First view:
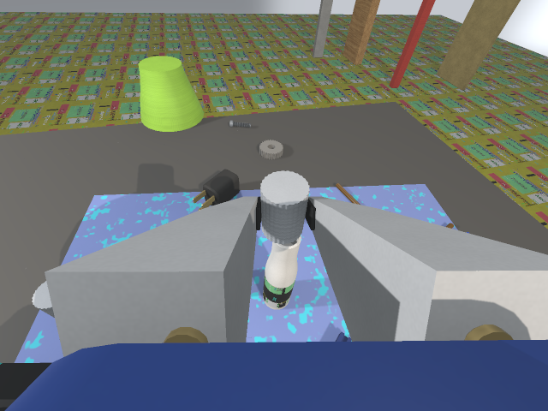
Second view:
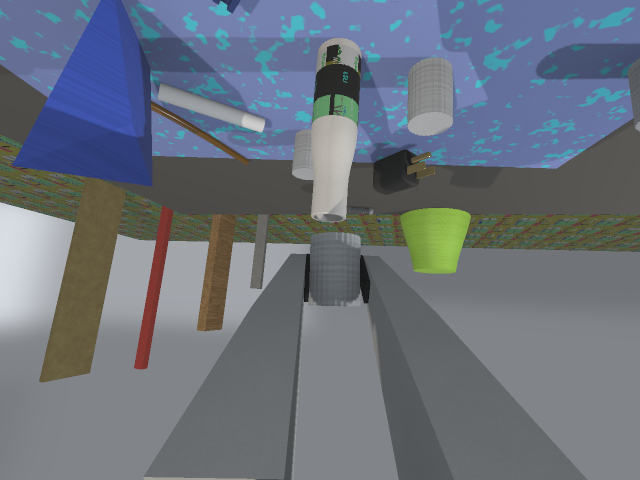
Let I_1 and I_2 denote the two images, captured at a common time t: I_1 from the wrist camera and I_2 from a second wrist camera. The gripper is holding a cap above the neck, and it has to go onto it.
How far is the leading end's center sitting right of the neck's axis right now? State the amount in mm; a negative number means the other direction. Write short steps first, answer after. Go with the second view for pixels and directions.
Leading end at (335, 237), neck at (328, 217)
Gap along the axis ≈ 9.4 mm
Pushed straight on, it lands at (336, 218)
Its miss has a component of 8.2 px right
Scale that way ≈ 2.08 px/mm
Offset = 8.2 / 2.08 = 3.9 mm
So: +3.9

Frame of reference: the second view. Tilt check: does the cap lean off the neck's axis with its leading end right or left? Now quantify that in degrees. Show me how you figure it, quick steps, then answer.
Leading end at (335, 237)
30 mm back along its center line: (334, 301)
If it were straight, that would be at (331, 301)
The difference has a component of 3.1 px right
At about 2.19 px/mm, that's 3.1 / 2.19 = 1.4 mm
Its rear end leans asin(1.4 / 30) = 3° that way, so its leading end points left
So: left, 3°

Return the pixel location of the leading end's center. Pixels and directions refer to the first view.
(282, 226)

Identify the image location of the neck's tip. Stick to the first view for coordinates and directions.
(287, 236)

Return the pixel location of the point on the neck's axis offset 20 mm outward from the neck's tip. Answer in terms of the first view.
(291, 215)

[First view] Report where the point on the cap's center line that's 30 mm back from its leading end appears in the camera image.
(284, 189)

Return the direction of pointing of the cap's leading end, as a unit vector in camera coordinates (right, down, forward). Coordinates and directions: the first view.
[-0.02, 0.66, 0.75]

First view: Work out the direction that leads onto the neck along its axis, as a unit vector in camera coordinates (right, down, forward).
[-0.07, 0.66, 0.75]

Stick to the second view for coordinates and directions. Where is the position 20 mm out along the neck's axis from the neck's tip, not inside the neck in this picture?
(325, 259)

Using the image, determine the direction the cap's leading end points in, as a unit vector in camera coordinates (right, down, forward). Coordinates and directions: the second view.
[0.02, -0.98, 0.20]

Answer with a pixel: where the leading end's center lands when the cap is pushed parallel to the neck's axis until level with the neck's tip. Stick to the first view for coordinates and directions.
(280, 236)
